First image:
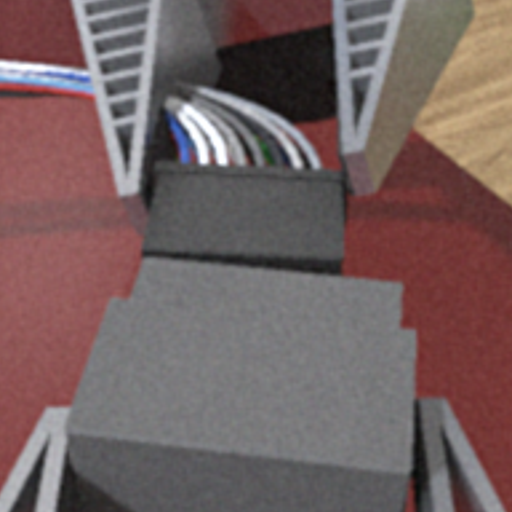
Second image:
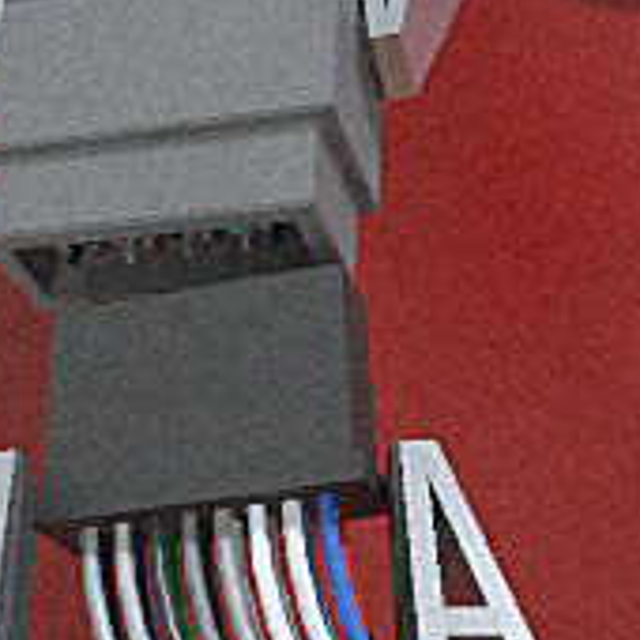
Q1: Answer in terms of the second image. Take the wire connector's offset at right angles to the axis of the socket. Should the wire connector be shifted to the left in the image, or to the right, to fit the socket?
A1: It should be shifted to the left.
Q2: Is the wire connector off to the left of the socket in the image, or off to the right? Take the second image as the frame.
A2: It's off to the right.
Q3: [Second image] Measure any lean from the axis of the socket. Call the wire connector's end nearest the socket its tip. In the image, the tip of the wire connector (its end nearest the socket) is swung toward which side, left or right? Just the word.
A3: left
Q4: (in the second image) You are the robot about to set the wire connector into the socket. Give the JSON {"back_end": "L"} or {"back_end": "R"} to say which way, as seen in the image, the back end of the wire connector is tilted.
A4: {"back_end": "R"}
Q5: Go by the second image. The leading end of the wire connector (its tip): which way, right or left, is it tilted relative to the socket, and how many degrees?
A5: Left, 6°
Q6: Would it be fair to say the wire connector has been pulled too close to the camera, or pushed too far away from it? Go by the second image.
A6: pulled
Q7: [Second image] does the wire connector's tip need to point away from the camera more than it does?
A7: yes
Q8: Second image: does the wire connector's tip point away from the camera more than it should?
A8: no
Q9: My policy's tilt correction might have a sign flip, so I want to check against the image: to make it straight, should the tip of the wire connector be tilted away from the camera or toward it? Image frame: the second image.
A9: The tip should be tilted away from the camera.
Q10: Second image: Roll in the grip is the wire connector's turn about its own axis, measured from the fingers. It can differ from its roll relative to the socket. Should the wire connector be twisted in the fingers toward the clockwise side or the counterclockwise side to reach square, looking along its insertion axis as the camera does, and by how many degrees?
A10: the clockwise side, 17 degrees
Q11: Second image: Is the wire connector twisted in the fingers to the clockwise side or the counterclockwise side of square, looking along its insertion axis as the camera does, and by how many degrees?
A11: the counterclockwise side, 17 degrees
